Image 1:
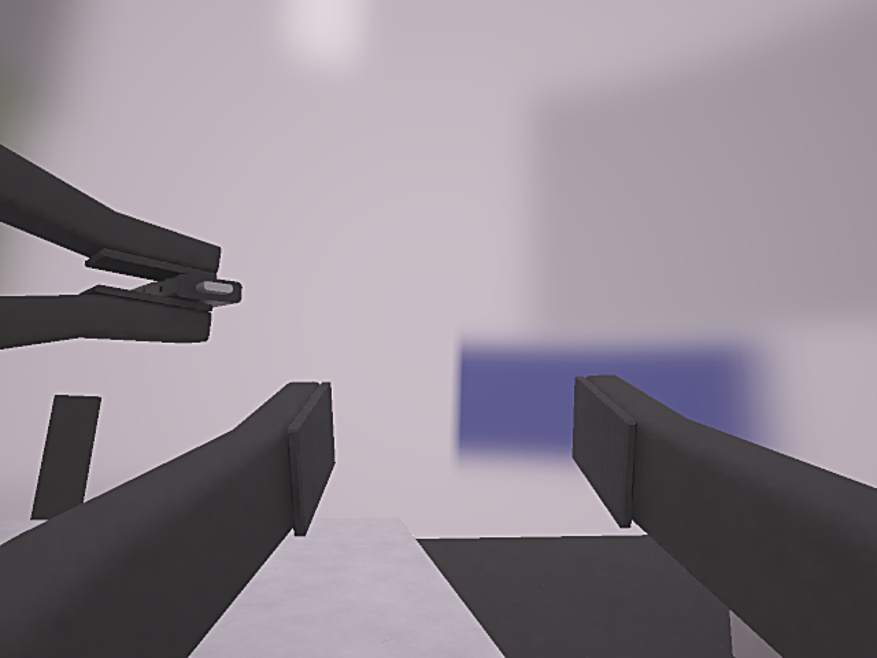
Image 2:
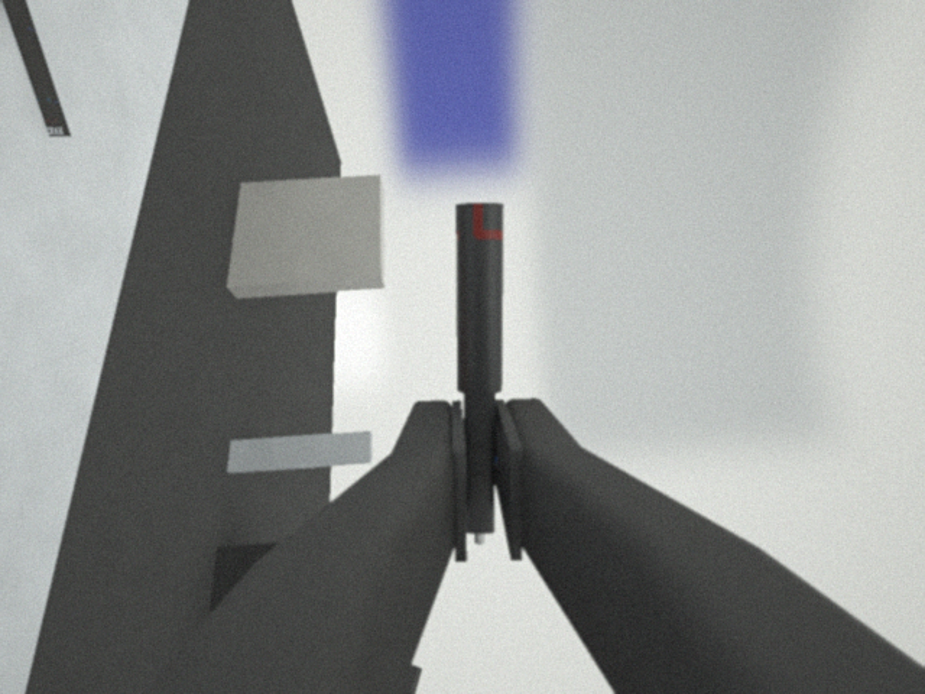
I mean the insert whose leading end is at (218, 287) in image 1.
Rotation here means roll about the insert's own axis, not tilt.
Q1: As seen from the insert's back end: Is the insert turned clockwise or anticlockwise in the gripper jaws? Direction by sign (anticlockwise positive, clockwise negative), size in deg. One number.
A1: -4
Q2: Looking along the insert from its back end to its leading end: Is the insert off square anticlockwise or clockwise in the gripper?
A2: clockwise
